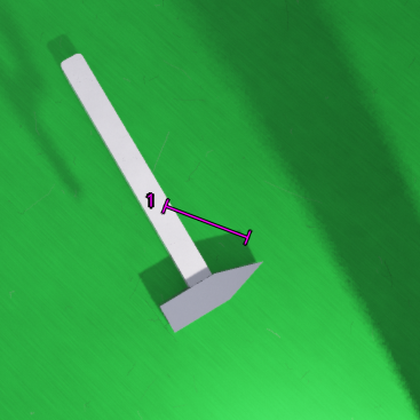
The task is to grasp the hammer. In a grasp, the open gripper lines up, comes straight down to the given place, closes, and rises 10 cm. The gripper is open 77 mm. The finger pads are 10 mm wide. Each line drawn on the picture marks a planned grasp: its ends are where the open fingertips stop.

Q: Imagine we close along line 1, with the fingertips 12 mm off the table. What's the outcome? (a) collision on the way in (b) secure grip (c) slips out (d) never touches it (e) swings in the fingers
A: a
